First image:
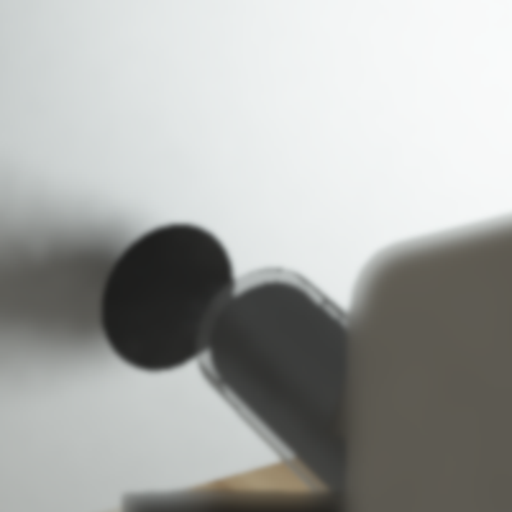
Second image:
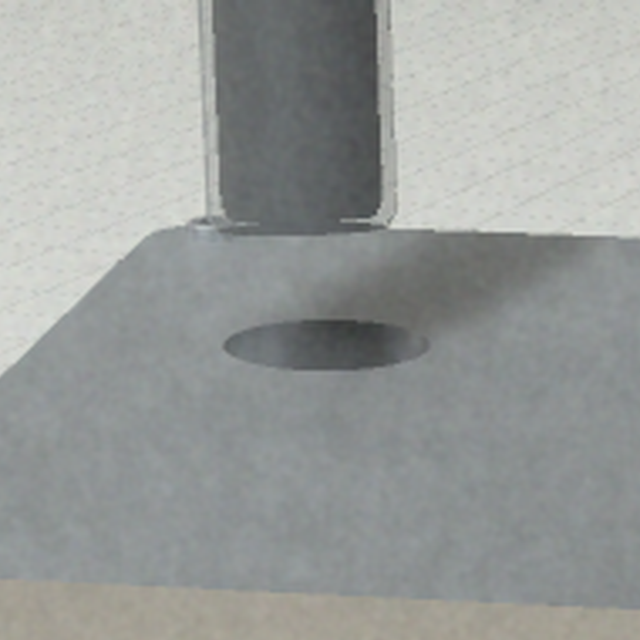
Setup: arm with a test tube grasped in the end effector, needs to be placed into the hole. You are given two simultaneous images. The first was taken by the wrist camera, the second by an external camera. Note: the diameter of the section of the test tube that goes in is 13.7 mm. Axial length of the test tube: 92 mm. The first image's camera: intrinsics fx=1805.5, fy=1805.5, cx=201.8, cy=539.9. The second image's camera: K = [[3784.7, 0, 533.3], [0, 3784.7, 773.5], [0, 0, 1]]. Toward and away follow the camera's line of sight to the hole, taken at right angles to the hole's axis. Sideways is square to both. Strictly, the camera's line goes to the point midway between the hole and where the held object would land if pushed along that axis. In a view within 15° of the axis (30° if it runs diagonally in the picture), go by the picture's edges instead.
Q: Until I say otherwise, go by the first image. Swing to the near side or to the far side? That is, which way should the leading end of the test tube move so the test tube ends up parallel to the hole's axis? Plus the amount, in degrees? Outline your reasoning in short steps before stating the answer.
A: Leading end at (257, 331)
10 mm back along its center line: (304, 374)
If it were straight, that would be at (316, 366)
The difference has a component of 6.1 px to the near side
At about 8.23 px/mm, that's 6.1 / 8.23 = 0.7 mm
Its tail end leans asin(0.7 / 10) = 4° that way, so its leading end points to the far side
=> near side, 4°
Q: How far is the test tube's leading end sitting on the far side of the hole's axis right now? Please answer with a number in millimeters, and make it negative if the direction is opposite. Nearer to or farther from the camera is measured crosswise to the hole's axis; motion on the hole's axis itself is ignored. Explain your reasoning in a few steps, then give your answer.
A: The first image: leading end at (257, 331), hole at (169, 298)
The second image: leading end at (302, 229), hole at (327, 344)
Let g be the gap along the axis, d the offset away from the first image's camera, and s the offset downward in the first image
s ≈ -1.7 mm
In the first image it looks 8.7 mm out along the axis: 0.59 g + 0.8 d + 0.01 s = 8.7
In the second image it looks 8.3 mm out along the axis: 0.97 g - 0.16 d + 0.18 s = 8.3
Solving: g = 9.5 mm, d = 3.9 mm
=> 3.9
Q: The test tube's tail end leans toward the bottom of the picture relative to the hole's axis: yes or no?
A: yes
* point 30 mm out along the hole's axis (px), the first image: (347, 408)
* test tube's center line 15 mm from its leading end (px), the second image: (294, 16)
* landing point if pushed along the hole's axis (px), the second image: (304, 358)
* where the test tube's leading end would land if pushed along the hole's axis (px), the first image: (205, 299)
